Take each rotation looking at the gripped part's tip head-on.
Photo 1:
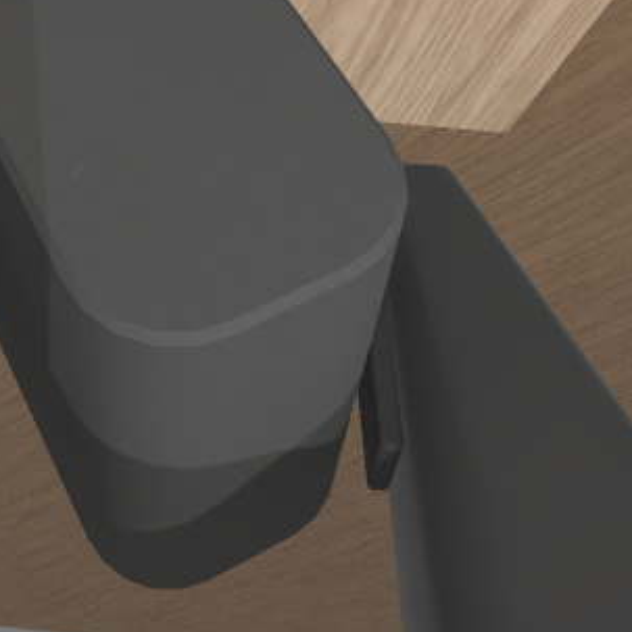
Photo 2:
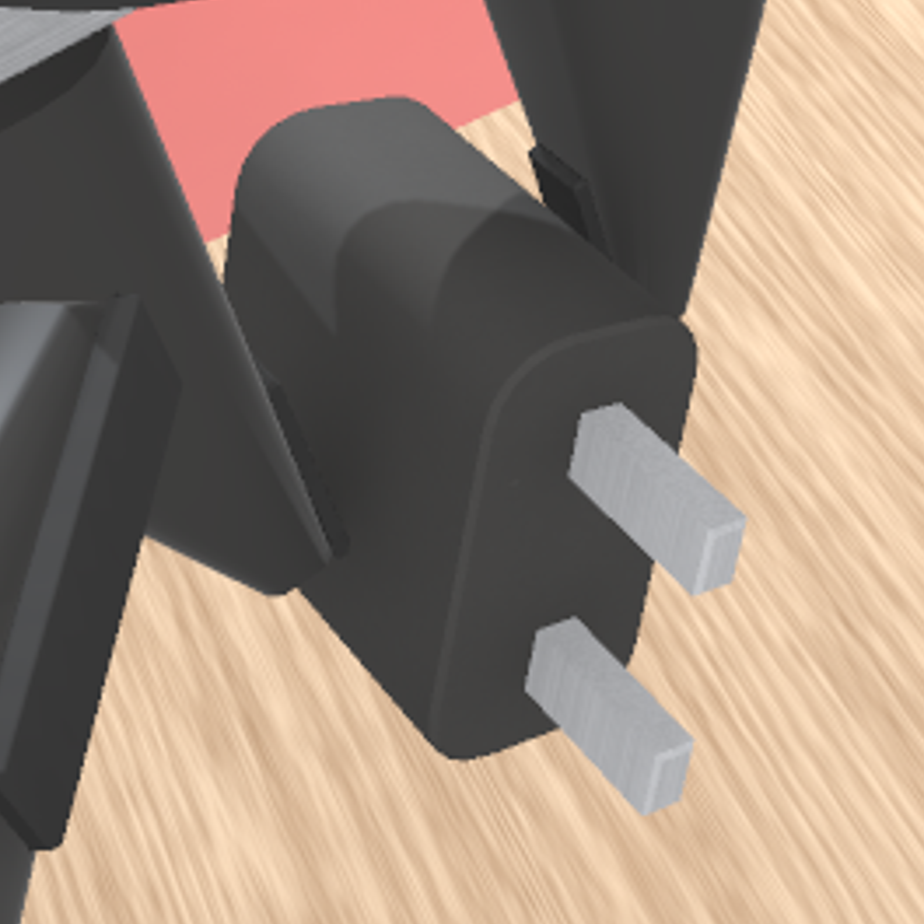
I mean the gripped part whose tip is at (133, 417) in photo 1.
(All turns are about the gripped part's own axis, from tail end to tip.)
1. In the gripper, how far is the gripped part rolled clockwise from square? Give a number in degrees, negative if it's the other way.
27
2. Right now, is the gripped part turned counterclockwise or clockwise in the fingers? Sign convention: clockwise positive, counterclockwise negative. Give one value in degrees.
27
